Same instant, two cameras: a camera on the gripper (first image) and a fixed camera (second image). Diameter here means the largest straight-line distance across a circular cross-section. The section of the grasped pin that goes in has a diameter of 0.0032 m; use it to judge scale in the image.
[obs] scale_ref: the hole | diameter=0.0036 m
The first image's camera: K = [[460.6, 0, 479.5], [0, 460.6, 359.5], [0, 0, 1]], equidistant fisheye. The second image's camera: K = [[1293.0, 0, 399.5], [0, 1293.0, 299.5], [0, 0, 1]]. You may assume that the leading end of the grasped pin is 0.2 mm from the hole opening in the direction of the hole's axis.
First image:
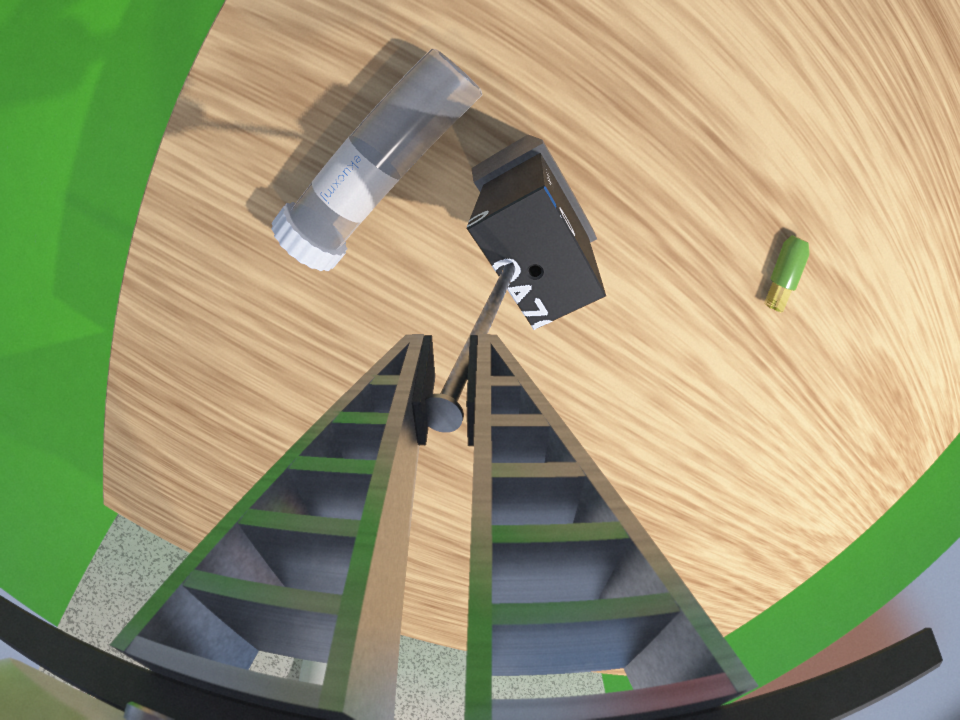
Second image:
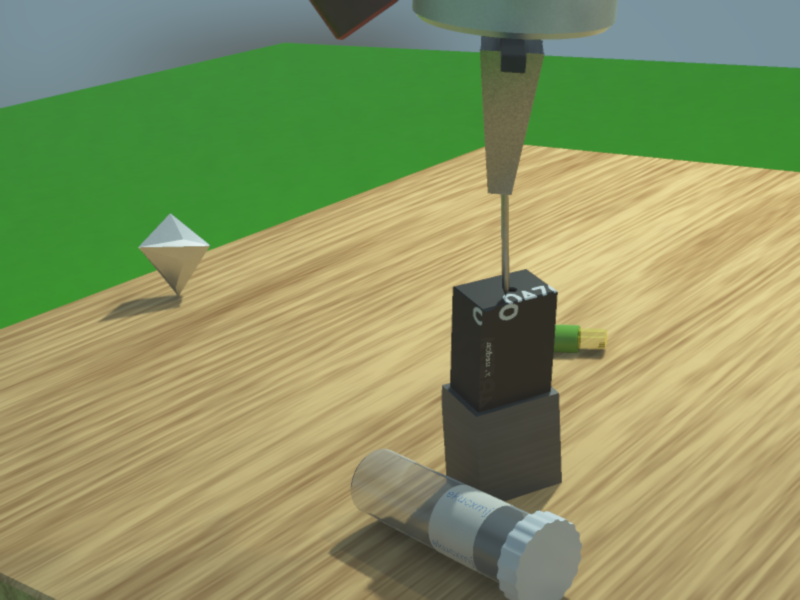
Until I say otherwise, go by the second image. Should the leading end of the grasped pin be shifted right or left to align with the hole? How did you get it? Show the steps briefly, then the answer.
Tip at (505, 295), hole at (511, 289)
Gap along the axis ≈ 0.2 mm
Pushed straight in, it lands at (505, 296)
Its miss has a component of 5.6 px left
Scale that way ≈ 2.39 px/mm
Offset = 5.6 / 2.39 = 2.3 mm
So: Right
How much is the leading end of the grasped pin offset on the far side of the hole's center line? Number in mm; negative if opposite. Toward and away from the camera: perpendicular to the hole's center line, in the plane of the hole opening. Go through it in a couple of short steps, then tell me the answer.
The second image: tip at (505, 295), hole at (511, 289)
The first image: tip at (512, 263), hole at (535, 272)
Let g be the gap along the axis, d the offset away from the second image's camera, and s the offset to the right in the second image
s ≈ -2.4 mm
In the second image it looks -2.8 mm out along the axis: 0.89 g + 0.46 d = -2.8
In the first image it looks -6.2 mm across the axis (right is positive): 1.0 d - 0.09 s = -6.2
Solving: g = 0.2 mm, d = -6.4 mm
So: -6.4
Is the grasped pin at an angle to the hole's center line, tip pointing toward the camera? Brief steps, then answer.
If it were straight, the grasped pin would be seen about 63° from end-on
It's seen about 55° from end-on
Its tail end leans 63 - 55 = 8° toward the camera, so its tip points away from the camera
So: No
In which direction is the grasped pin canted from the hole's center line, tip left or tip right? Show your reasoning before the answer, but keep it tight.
Tip at (505, 295)
30 mm back along its center line: (505, 234)
If it were straight, that would be at (508, 230)
The difference has a component of 3.6 px left
At about 2.47 px/mm, that's 3.6 / 2.47 = 1.5 mm
Its tail end leans asin(1.5 / 30) = 3° that way, so its tip points right
So: Right
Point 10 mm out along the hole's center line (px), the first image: (535, 288)
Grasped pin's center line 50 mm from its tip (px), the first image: (467, 357)
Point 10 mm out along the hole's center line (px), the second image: (512, 268)
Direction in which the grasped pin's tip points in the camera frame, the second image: [0.06, 0.82, 0.57]
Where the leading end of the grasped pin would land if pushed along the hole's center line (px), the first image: (512, 262)
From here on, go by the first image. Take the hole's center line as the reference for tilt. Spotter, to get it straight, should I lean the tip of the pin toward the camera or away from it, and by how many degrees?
Toward the camera, 3°
